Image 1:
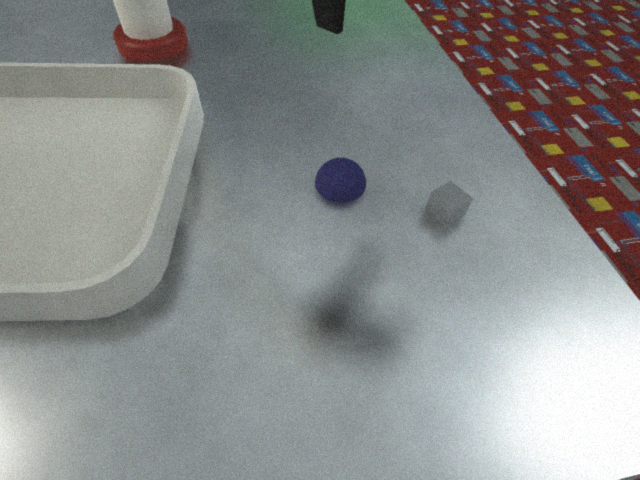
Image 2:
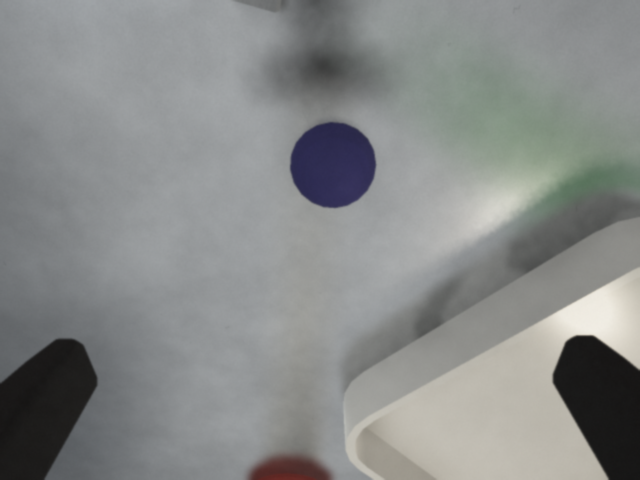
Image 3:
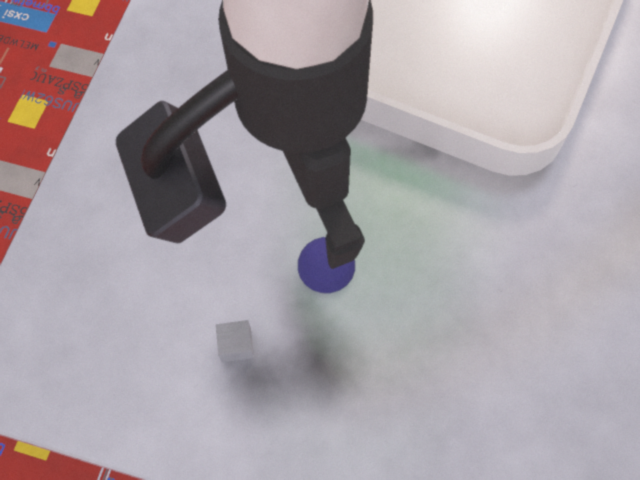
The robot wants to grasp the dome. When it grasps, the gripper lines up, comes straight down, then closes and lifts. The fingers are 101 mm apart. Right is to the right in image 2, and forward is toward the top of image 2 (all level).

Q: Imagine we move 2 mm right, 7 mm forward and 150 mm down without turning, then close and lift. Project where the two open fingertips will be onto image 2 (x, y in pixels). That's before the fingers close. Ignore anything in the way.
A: (229, 132) and (424, 129)

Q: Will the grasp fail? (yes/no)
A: yes

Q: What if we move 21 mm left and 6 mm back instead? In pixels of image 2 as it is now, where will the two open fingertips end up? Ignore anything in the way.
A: (3, 380) and (453, 377)

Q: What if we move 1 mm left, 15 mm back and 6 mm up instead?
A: (91, 426) and (545, 424)

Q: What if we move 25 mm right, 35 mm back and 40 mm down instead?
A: (247, 345) and (542, 343)

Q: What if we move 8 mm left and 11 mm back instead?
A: (68, 396) and (506, 394)

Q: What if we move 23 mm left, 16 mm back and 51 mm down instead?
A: (108, 281) and (402, 279)
